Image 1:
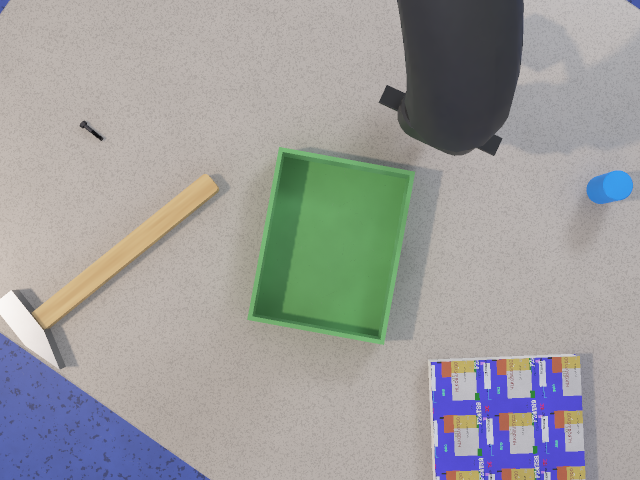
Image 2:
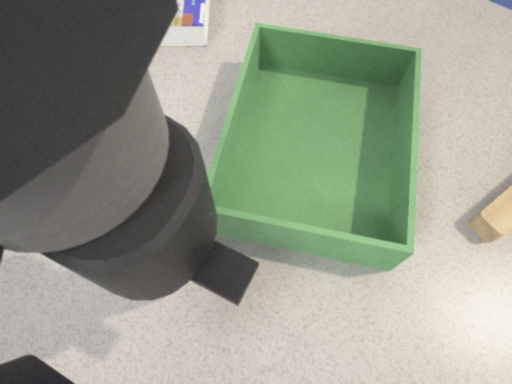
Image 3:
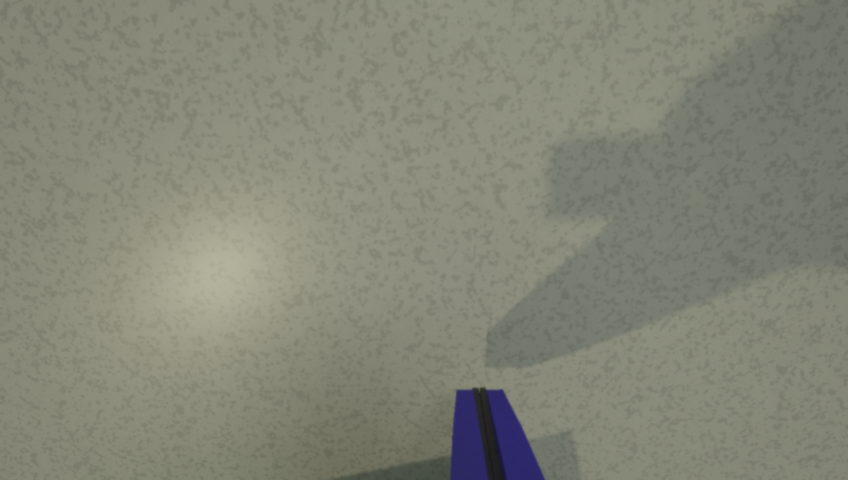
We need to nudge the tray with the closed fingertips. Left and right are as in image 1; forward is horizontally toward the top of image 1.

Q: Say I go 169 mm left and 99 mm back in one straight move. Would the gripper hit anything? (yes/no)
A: yes
